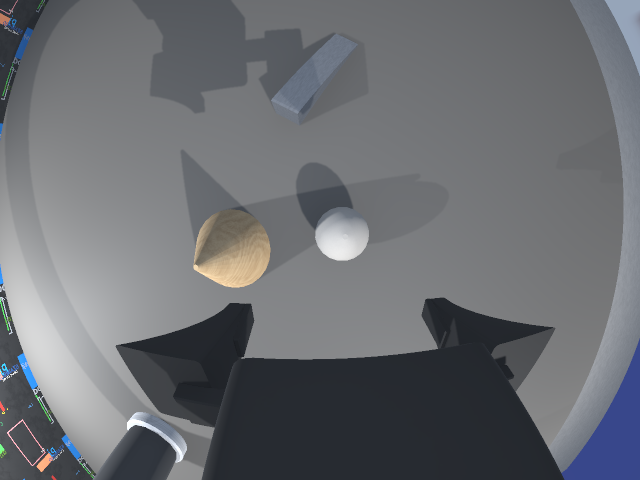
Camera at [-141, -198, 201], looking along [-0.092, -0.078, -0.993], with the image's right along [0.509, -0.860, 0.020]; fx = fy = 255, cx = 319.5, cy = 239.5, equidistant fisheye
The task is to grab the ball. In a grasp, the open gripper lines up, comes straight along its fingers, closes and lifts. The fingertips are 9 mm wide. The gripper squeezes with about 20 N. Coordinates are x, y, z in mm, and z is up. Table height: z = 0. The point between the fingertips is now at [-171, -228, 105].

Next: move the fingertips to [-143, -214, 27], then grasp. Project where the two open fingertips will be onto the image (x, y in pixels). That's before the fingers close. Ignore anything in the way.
[281, 224] and [385, 223]

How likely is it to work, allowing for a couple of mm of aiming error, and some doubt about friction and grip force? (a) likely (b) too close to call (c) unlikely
b
